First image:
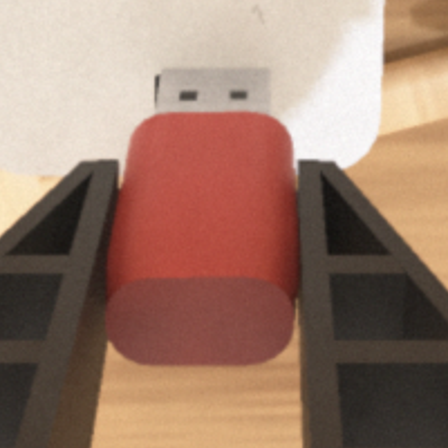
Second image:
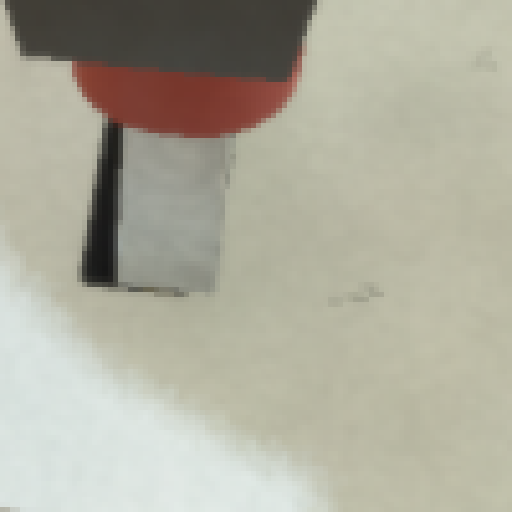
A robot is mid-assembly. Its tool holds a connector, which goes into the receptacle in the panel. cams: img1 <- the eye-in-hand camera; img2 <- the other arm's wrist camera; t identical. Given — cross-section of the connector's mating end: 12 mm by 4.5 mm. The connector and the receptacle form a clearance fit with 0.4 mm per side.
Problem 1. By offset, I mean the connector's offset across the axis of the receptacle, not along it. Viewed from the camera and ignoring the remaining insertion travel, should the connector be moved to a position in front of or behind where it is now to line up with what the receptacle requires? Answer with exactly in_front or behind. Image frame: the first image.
behind

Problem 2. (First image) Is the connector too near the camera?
Yes
